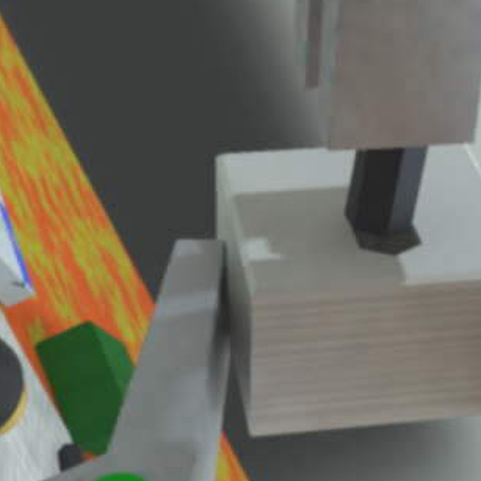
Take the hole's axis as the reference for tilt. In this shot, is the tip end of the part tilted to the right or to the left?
It's tilted to the left.
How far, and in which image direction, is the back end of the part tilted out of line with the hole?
7° to the right
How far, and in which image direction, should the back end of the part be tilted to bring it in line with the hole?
7° to the left
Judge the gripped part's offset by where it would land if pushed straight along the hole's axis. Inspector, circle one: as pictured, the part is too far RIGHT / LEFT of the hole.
Left
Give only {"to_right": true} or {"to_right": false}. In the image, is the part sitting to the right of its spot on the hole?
{"to_right": false}
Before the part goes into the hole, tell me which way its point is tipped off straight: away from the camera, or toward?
Toward
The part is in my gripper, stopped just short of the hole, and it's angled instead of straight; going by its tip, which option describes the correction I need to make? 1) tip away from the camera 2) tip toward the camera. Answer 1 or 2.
1
